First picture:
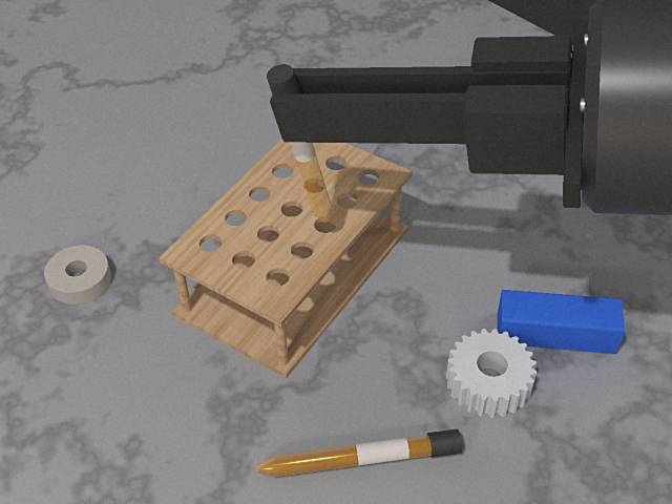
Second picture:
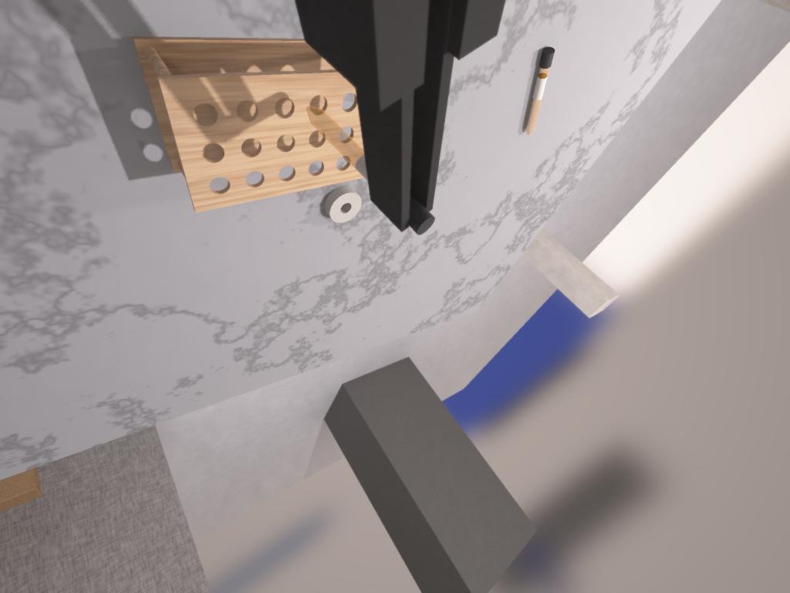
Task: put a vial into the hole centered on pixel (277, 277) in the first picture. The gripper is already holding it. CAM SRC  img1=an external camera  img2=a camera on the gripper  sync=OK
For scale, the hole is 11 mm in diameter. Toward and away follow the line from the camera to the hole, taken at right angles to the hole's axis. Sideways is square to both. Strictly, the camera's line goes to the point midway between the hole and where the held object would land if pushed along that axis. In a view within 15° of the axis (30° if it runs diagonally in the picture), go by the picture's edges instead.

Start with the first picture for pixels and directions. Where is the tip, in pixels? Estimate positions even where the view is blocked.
(325,220)

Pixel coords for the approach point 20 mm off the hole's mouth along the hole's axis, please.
(275,248)

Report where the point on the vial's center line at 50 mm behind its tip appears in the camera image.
(302,146)

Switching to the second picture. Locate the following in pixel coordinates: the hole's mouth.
(349,102)

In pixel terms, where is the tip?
(308,108)

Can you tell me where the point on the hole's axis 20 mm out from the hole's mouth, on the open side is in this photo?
(367,120)

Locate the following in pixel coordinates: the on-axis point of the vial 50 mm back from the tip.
(369,168)

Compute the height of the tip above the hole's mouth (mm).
12 mm

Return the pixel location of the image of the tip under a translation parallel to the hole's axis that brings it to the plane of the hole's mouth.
(297,96)

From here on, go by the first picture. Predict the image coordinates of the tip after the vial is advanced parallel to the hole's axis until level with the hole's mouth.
(326,238)

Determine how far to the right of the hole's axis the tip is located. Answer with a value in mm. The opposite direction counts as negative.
24

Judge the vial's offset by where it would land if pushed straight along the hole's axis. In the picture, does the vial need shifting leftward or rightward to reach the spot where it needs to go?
It needs shifting leftward.

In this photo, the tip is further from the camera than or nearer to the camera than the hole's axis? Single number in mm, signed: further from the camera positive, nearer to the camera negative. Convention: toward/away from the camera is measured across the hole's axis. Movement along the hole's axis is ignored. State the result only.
22

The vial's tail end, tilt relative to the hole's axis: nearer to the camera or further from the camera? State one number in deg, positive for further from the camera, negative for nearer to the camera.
-3

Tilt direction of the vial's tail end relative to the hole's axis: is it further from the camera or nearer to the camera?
Nearer
